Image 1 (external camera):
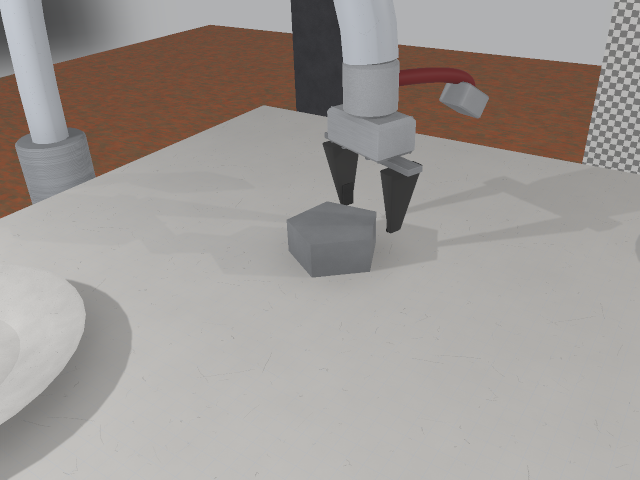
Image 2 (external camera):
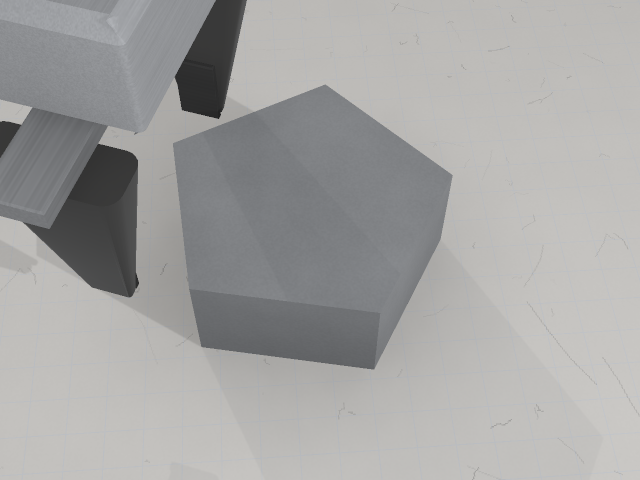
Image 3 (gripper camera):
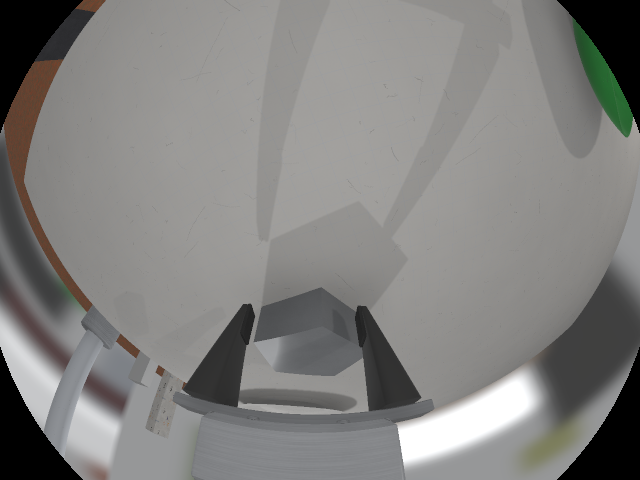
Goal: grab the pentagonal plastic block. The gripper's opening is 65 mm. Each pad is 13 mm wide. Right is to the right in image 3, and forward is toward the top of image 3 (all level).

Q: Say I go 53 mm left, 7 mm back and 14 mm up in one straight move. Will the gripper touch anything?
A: Yes.
